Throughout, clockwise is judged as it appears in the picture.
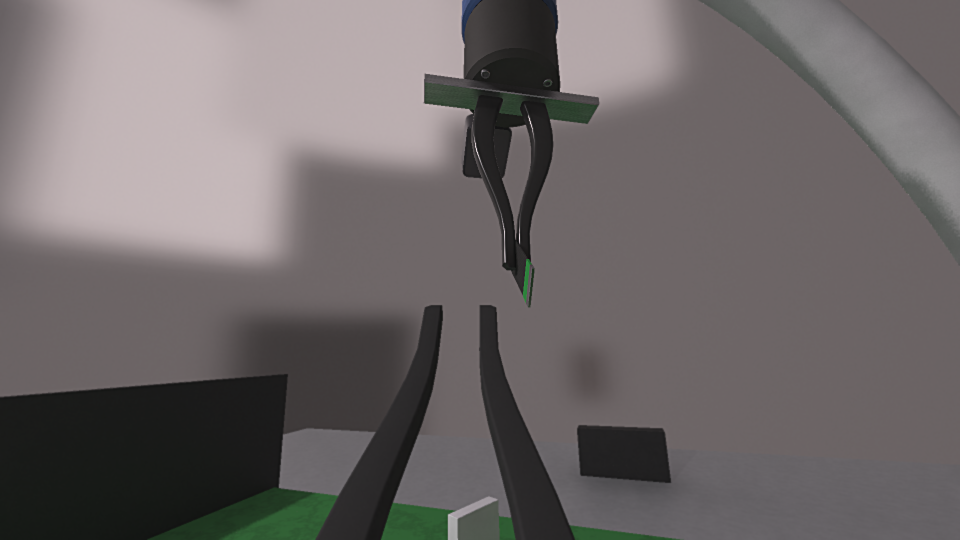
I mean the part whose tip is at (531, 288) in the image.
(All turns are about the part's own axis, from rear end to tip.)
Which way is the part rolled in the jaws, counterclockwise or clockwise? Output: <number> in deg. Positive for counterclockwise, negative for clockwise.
4
